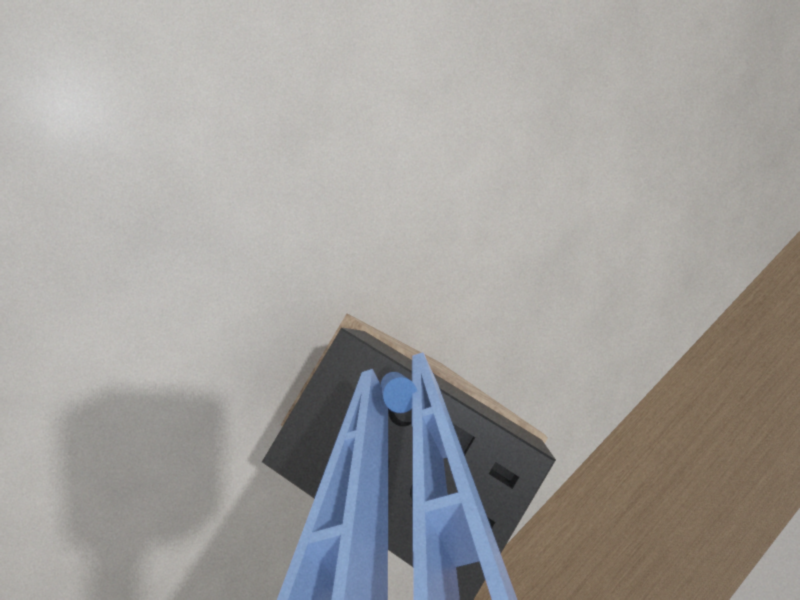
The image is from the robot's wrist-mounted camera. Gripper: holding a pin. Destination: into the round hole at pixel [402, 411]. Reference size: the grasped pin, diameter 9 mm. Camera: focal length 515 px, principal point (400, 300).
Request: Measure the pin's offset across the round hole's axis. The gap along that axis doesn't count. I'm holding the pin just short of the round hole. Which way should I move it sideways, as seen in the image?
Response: Right.

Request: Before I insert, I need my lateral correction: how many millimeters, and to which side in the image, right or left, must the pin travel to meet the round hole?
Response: 2.9 mm, right

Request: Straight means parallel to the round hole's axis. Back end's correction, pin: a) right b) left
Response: b

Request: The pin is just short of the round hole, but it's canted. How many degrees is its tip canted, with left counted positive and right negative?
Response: +12°

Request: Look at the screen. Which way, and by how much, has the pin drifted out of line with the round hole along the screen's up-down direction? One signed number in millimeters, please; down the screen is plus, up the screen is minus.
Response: -8.8 mm

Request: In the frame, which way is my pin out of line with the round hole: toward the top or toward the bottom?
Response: top

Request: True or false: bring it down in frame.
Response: True
